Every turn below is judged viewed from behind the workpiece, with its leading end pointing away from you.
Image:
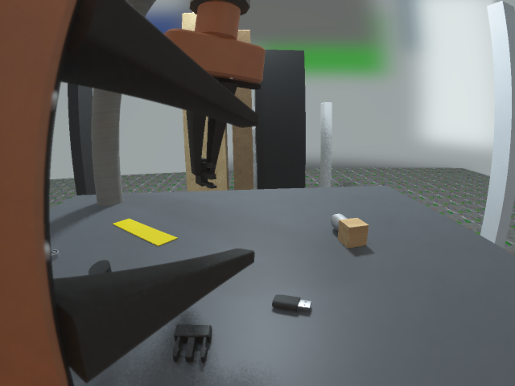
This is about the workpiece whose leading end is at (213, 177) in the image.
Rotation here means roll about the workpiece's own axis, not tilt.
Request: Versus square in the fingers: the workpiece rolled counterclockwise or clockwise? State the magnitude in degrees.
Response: clockwise, 6°
